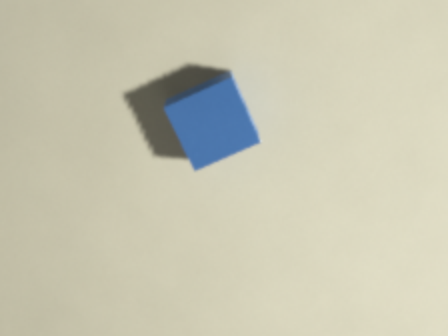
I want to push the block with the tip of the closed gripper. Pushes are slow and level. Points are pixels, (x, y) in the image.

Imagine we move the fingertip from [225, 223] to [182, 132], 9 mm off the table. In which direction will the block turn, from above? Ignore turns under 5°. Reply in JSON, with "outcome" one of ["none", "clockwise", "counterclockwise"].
{"outcome": "clockwise"}
